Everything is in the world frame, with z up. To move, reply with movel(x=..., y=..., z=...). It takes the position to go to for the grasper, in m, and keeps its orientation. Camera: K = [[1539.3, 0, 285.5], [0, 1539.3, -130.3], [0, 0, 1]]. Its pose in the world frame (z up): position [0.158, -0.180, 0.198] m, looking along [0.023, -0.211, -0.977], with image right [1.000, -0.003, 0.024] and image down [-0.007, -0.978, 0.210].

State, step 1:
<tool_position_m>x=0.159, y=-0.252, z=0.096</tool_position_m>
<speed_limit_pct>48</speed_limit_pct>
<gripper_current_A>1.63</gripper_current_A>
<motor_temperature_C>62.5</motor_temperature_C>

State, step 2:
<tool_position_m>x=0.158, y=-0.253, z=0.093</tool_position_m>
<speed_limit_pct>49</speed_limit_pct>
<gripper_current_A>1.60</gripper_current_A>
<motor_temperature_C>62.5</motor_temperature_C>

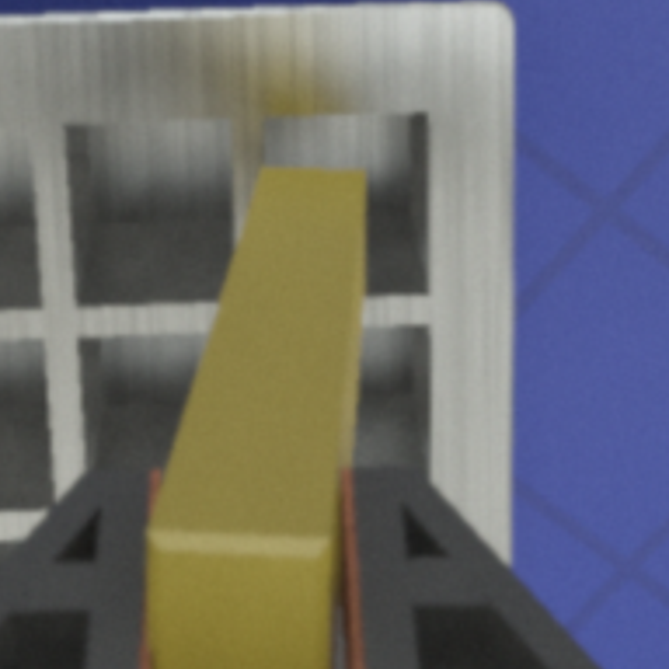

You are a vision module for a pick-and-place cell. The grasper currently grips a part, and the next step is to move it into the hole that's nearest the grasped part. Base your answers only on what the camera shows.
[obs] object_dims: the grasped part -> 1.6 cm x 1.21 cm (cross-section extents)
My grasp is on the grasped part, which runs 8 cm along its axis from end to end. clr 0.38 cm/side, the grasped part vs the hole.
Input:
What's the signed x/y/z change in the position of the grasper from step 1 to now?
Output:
x=-0.001, y=-0.001, z=-0.003
